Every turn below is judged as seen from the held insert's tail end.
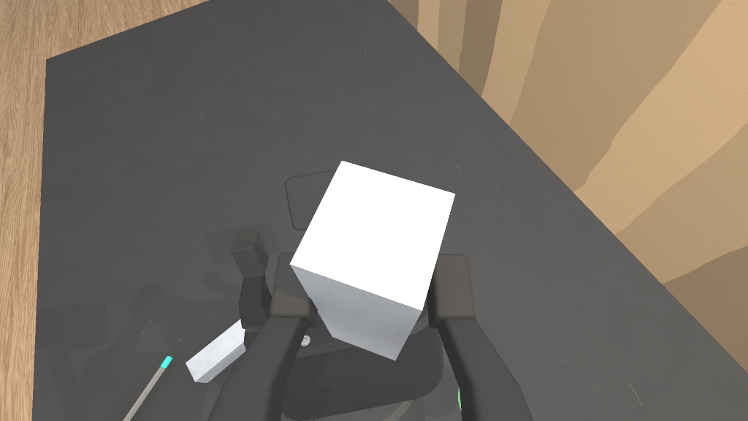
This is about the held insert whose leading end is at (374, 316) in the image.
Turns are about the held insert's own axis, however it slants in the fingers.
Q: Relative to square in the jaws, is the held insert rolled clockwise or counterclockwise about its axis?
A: Clockwise
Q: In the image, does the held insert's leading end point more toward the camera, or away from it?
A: Away
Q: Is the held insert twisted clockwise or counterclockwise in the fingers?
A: Clockwise
